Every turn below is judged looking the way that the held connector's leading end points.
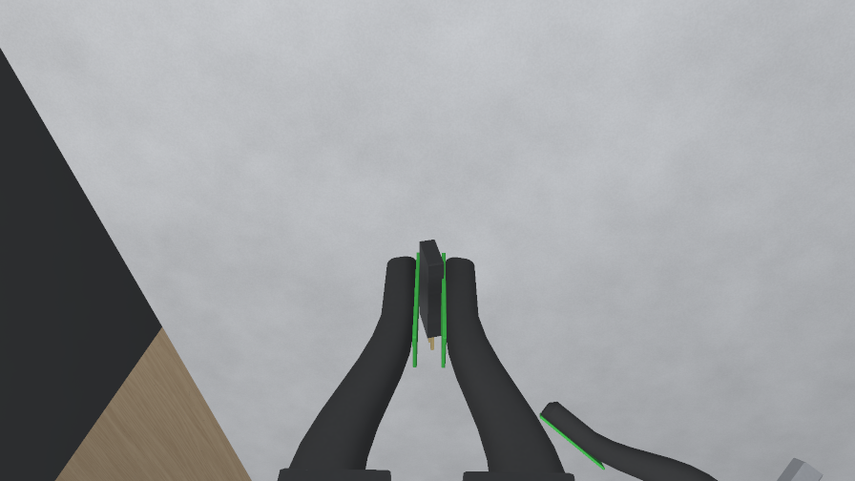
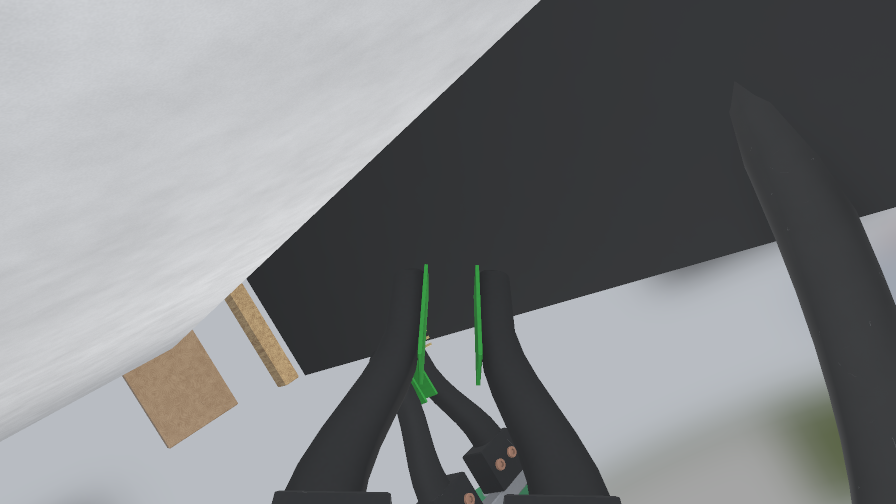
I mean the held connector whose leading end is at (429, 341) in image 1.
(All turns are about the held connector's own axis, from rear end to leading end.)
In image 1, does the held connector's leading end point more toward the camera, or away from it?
away

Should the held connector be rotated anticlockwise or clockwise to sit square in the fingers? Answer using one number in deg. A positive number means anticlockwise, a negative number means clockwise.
-14

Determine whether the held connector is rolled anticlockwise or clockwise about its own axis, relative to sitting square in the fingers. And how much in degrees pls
14° anticlockwise
